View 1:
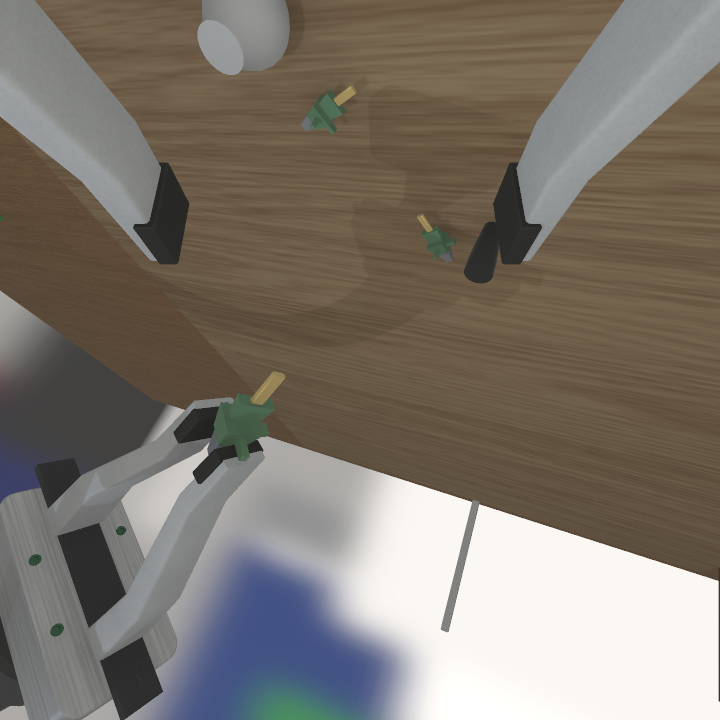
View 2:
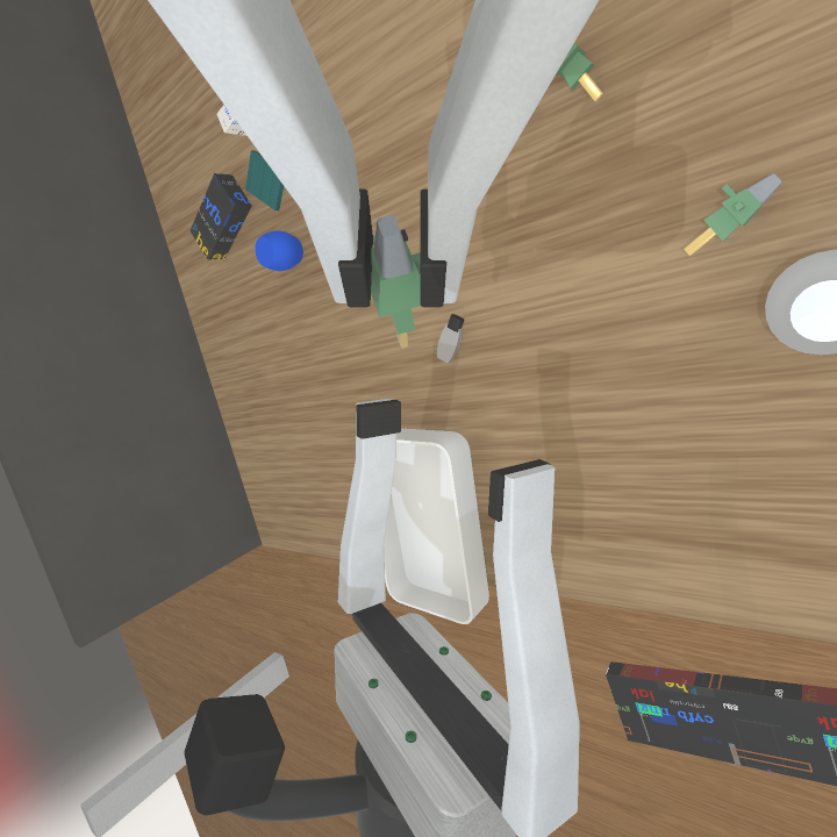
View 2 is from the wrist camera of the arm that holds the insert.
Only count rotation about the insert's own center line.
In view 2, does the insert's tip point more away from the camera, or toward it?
away
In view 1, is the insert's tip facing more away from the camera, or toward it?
toward
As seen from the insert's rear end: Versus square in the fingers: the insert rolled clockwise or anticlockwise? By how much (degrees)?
anticlockwise, 18°
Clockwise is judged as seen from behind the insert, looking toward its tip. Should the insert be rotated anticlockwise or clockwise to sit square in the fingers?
clockwise
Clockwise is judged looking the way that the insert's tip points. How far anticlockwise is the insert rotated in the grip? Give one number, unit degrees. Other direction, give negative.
18
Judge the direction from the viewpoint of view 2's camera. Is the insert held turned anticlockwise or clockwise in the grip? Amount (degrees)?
anticlockwise, 18°
